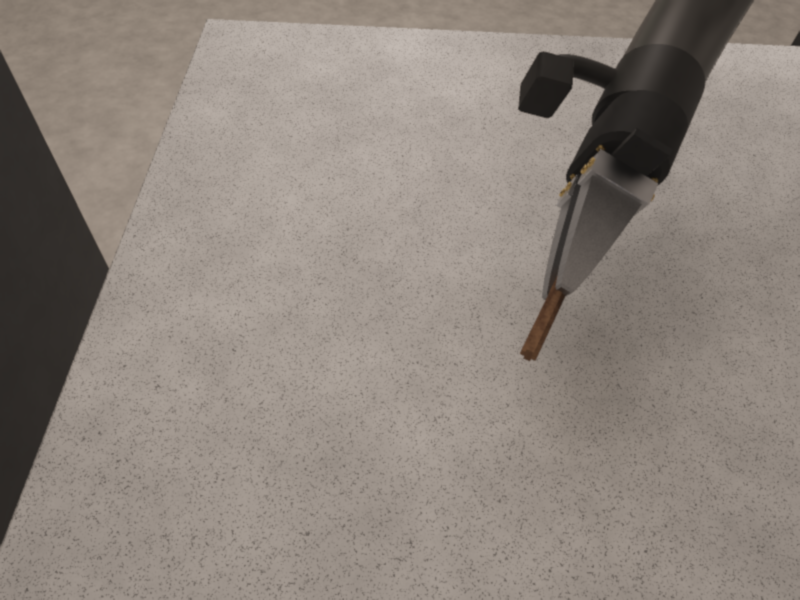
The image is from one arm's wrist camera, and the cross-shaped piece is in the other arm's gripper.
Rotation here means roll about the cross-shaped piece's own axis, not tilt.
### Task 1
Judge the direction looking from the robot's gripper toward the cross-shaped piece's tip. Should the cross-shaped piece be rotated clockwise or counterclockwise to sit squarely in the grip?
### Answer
counterclockwise

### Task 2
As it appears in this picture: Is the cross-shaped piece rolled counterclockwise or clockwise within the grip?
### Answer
counterclockwise

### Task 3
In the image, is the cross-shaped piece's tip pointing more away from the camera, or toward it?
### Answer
toward

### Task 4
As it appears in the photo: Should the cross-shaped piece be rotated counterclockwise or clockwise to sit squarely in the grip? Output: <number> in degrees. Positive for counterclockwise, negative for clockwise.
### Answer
-17

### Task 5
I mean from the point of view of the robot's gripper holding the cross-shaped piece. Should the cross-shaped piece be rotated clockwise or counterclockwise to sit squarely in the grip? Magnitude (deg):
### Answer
17 degrees counterclockwise
